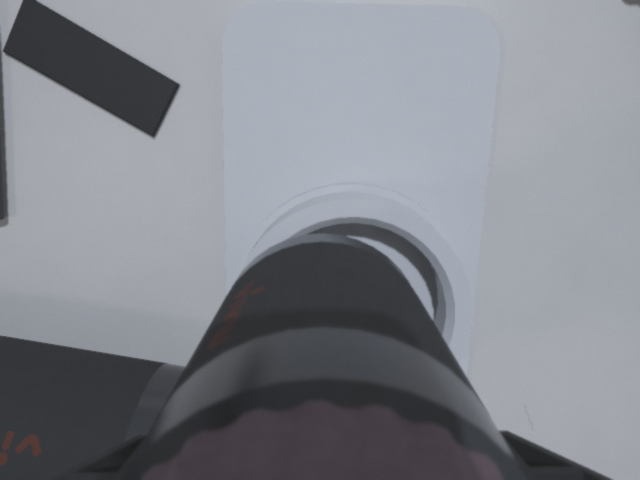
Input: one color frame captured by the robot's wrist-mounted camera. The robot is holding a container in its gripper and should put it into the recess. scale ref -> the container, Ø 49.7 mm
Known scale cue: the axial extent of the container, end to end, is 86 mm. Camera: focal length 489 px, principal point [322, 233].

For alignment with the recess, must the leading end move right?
Yes
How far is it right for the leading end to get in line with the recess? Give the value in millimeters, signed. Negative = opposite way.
8
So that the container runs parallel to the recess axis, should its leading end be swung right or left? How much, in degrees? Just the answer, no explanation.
1° right
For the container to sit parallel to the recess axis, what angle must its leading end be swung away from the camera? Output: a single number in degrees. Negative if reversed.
-1
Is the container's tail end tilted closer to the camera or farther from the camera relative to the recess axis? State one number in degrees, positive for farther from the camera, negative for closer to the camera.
-1
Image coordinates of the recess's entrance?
[351, 318]
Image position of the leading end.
[321, 327]
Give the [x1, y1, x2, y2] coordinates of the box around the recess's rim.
[257, 225, 447, 403]
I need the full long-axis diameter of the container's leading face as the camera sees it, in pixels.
180
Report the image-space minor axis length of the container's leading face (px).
168
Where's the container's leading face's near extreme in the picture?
[319, 240]
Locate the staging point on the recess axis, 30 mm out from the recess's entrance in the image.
[357, 375]
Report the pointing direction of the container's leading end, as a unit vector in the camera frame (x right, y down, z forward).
[-0.01, -0.20, 0.98]
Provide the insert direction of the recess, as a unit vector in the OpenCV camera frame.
[0.02, -0.23, 0.97]
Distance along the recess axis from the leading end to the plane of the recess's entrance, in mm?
7 mm
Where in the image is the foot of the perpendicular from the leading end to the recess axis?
[352, 328]
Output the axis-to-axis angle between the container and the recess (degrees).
2
